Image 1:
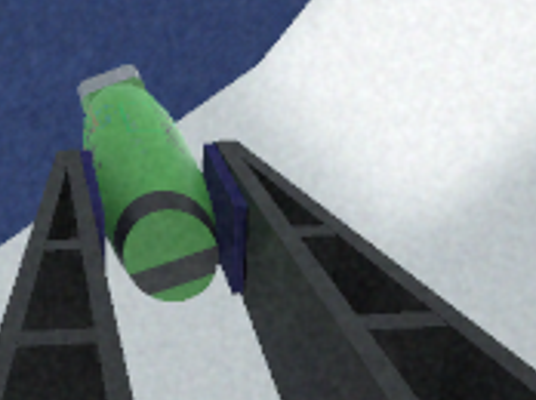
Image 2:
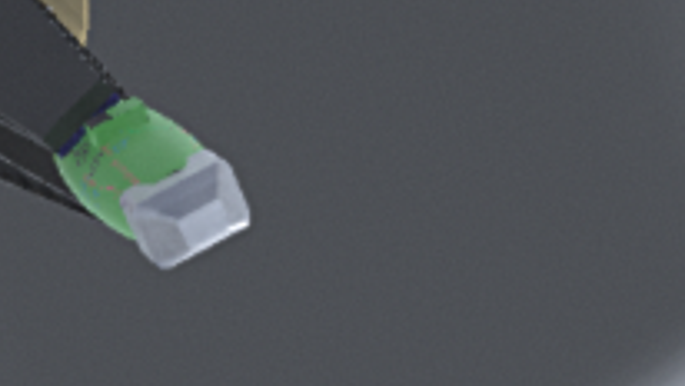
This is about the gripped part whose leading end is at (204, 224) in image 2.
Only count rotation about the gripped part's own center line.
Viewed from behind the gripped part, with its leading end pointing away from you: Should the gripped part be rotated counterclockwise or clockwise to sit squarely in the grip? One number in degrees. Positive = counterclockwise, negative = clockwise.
-18
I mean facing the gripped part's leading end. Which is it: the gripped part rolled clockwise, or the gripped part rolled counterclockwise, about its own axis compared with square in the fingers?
clockwise
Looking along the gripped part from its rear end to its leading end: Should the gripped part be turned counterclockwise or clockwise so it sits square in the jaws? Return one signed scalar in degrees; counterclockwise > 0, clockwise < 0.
-18
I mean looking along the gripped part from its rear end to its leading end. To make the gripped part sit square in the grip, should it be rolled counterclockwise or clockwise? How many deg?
18° clockwise
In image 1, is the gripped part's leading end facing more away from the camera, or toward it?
away
